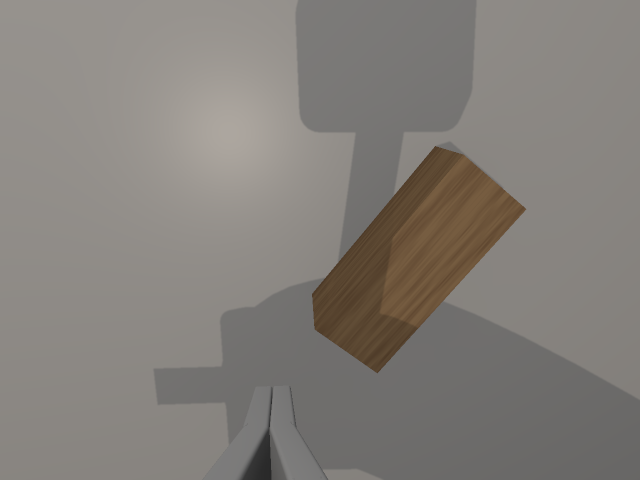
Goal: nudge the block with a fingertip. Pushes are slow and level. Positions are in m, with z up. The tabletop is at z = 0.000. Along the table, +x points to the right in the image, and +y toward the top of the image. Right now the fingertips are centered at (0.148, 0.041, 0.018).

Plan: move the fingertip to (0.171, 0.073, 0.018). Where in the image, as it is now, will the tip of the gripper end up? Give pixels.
(344, 327)

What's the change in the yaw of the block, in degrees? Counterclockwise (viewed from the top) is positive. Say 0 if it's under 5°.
0
